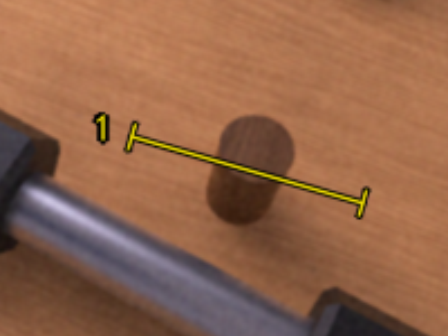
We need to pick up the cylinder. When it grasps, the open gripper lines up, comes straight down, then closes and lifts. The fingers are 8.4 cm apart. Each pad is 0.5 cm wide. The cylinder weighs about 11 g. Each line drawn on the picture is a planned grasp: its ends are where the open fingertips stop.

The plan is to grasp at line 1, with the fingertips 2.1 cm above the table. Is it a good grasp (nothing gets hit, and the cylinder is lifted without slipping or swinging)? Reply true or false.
true
